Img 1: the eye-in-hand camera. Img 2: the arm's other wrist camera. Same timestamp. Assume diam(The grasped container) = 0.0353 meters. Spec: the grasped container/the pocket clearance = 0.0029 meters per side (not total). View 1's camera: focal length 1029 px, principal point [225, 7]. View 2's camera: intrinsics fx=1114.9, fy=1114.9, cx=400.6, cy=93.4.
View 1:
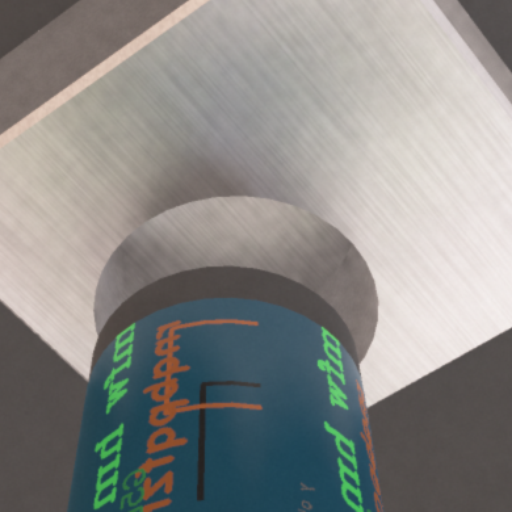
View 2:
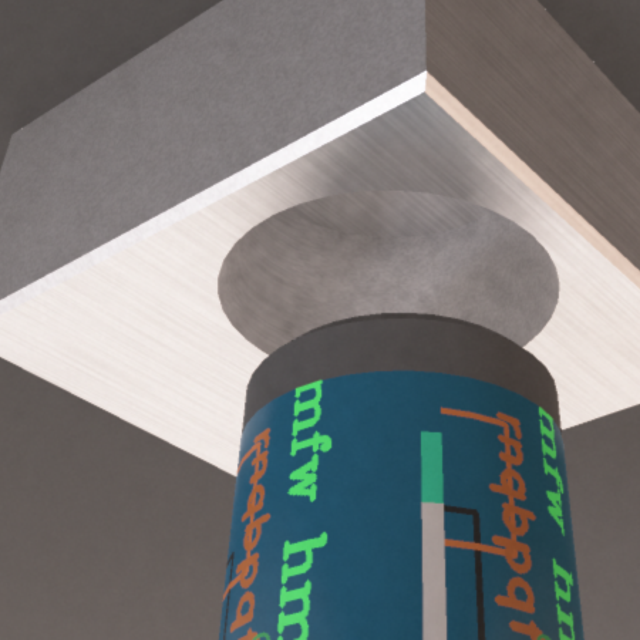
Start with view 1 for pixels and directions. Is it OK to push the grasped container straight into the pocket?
Yes. It's lined up and straight, so slide it straight in.
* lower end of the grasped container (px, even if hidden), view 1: [225, 362]
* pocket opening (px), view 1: [236, 315]
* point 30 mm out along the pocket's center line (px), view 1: [238, 489]
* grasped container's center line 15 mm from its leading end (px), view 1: [225, 453]
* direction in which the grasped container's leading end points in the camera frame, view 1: [0.00, -0.41, 0.91]
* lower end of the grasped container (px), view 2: [401, 387]
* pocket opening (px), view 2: [388, 297]
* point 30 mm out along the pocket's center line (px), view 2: [386, 546]
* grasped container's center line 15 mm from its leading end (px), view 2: [401, 516]
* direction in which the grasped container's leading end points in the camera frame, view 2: [0.00, -0.72, 0.69]
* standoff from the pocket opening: 11 mm
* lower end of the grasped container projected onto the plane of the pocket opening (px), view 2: [401, 304]
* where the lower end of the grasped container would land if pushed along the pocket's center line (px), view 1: [225, 306]
